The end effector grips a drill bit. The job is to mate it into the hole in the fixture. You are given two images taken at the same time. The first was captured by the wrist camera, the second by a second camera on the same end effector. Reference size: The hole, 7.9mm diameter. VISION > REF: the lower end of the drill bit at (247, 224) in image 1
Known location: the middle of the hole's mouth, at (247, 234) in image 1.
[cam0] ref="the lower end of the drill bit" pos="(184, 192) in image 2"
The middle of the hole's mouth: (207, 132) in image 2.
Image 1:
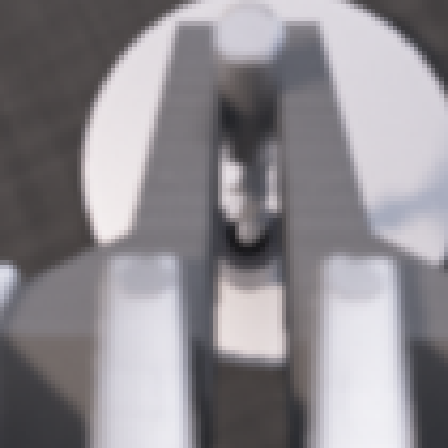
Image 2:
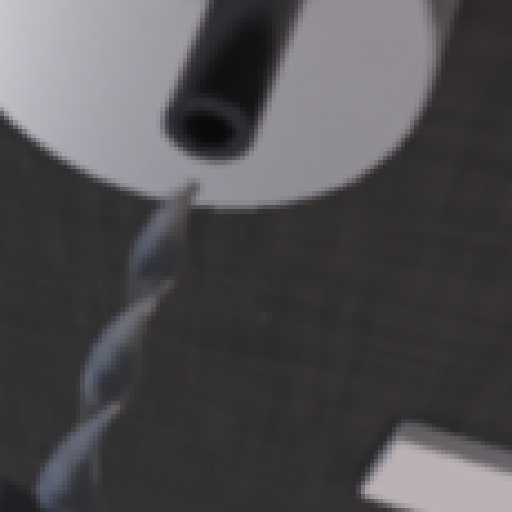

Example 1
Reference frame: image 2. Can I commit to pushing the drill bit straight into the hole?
Yes. It's lined up and straight, so push it straight in.
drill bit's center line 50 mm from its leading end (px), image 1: (248, 145)
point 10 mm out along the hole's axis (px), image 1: (247, 223)
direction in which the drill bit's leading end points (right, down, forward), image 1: [0.06, 0.42, 0.91]
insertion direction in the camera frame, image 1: [0.06, 0.40, 0.92]
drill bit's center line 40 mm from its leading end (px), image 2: (85, 441)
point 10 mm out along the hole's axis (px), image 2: (186, 187)
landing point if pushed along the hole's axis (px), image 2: (207, 130)
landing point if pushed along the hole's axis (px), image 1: (247, 235)
